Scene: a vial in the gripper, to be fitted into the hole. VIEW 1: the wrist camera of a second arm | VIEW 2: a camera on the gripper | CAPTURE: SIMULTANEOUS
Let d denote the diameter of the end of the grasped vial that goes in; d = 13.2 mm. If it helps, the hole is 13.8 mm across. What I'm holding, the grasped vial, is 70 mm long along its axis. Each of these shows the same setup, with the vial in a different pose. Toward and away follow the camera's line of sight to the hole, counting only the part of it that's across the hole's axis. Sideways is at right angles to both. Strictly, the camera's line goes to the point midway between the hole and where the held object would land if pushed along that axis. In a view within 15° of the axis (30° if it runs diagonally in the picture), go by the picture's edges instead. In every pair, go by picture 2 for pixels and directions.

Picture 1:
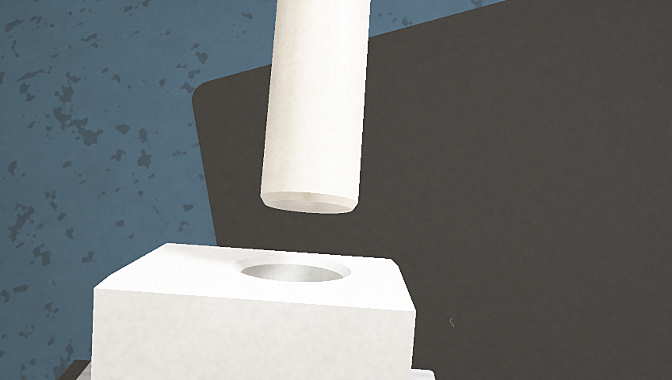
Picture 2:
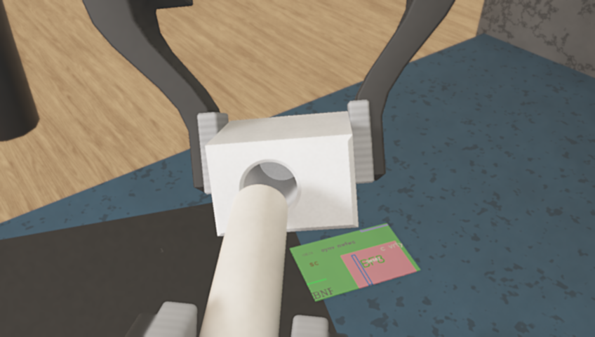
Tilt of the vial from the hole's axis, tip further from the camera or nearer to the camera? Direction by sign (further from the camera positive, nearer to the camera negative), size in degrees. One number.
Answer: -13
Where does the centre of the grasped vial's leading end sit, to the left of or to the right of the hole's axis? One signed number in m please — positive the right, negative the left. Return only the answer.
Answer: -0.0007
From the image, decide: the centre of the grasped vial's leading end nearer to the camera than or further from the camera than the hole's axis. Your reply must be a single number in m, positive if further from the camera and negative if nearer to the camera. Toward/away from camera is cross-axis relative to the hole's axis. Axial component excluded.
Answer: 0.0021

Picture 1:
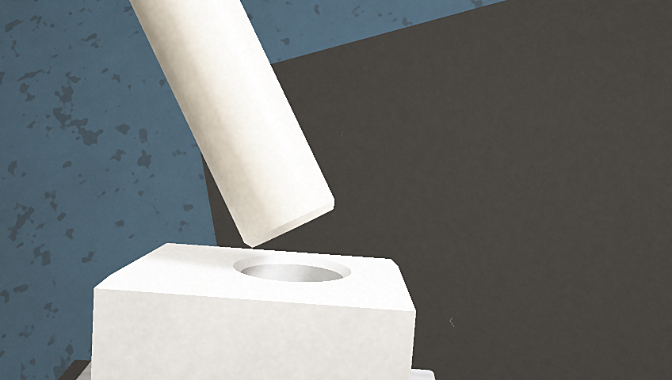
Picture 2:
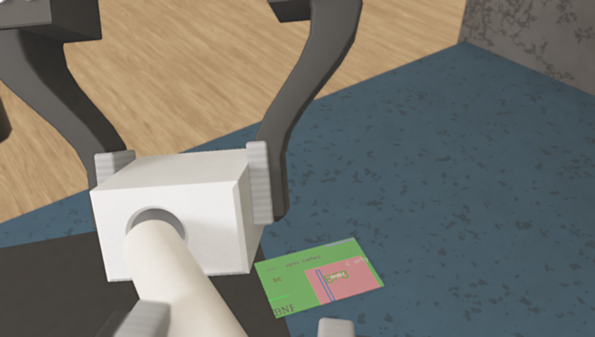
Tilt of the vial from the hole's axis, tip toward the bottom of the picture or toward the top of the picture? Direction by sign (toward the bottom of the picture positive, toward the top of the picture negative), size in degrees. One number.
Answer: -2
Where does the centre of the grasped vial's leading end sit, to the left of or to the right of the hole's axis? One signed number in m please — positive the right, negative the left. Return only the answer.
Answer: 0.0003
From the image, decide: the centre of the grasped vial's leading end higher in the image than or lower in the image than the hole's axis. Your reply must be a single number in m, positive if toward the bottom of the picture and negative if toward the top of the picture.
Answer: 0.0001

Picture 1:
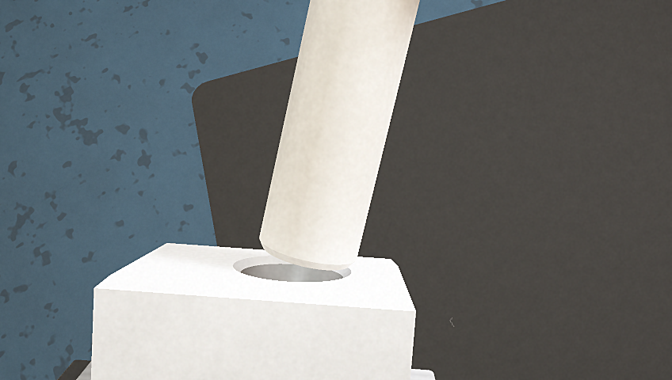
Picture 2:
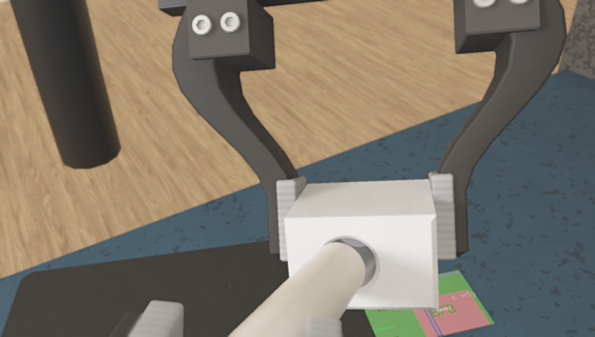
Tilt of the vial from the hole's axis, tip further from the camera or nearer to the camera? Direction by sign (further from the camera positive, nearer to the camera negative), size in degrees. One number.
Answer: 1
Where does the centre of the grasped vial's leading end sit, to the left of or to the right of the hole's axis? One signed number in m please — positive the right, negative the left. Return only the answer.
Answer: -0.0018

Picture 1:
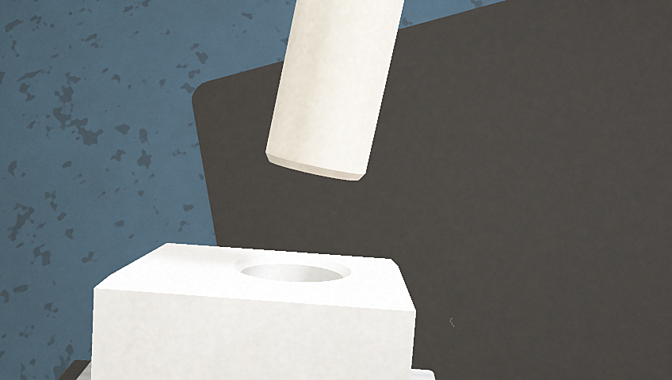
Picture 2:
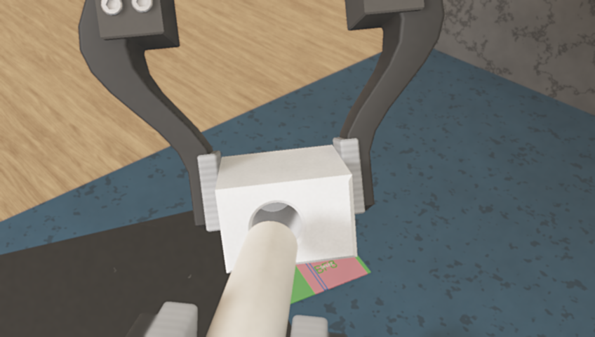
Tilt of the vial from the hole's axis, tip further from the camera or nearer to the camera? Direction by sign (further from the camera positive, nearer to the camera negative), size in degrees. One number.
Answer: 1
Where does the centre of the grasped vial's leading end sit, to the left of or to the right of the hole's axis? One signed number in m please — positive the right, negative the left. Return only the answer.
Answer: -0.0021
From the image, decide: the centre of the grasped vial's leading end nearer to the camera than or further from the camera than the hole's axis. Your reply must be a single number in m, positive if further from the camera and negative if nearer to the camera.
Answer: -0.0011
